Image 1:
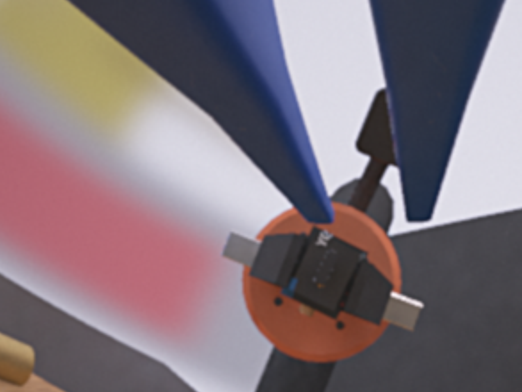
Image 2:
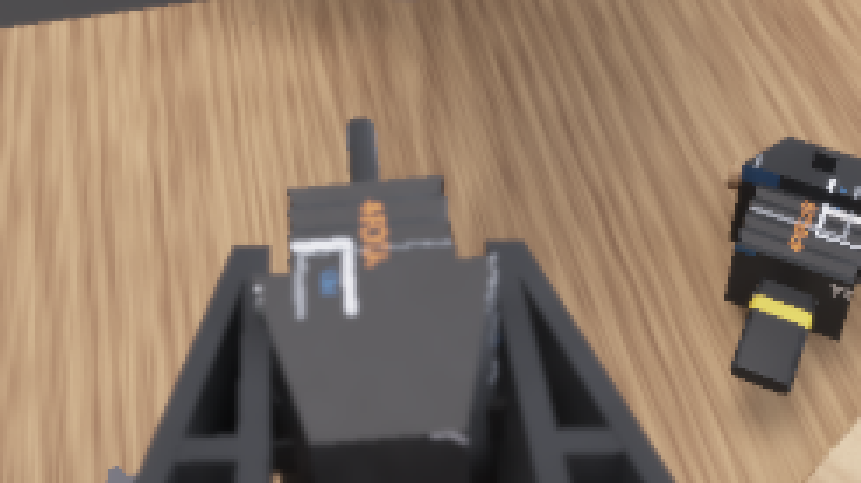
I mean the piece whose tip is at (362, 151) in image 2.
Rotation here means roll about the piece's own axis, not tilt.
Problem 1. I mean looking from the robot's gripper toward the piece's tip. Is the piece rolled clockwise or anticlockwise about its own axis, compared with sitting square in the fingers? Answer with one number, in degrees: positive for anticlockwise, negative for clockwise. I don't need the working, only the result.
+5
